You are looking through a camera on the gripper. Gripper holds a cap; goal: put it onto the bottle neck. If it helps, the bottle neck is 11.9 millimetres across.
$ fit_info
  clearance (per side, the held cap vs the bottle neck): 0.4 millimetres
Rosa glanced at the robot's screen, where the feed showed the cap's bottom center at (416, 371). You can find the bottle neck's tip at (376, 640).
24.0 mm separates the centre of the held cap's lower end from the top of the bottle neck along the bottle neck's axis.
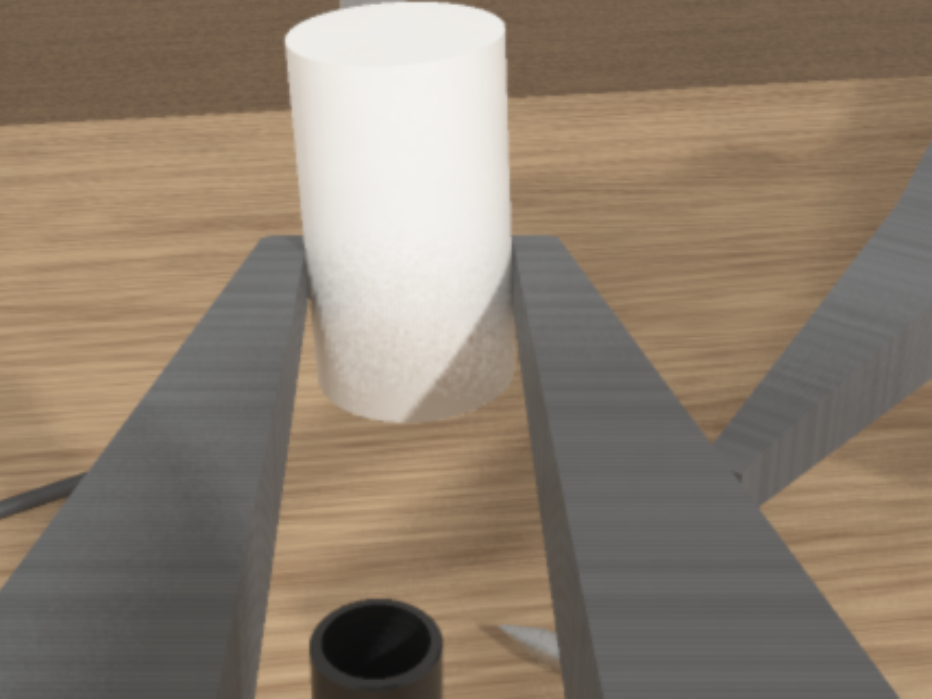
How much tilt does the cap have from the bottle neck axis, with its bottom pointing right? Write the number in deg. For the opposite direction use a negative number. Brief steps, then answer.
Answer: Bottom at (416, 371)
30 mm back along its center line: (394, 33)
If it were straight, that would be at (410, 31)
The difference has a component of 15.4 px left
At about 12.95 px/mm, that's 15.4 / 12.95 = 1.2 mm
Its top leans asin(1.2 / 30) = 2° that way, so its bottom points right
Answer: +2
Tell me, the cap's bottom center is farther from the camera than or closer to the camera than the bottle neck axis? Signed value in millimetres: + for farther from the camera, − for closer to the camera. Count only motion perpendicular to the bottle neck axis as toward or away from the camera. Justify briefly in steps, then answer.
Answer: Bottom at (416, 371), bottle neck at (376, 640)
Gap along the axis ≈ 24.0 mm
Pushed straight on, it lands at (420, 599)
Its miss has a component of 40.1 px farther from the camera
Scale that way ≈ 7.41 px/mm
Offset = 40.1 / 7.41 = 5.4 mm
Answer: +5.4
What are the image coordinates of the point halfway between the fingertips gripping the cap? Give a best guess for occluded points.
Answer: (409, 256)
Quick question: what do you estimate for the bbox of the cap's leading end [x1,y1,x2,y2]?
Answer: [317, 323, 514, 425]
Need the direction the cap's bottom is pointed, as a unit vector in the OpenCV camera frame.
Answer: [0.06, 0.92, 0.39]
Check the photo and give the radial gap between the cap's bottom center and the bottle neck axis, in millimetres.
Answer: 6.8 mm
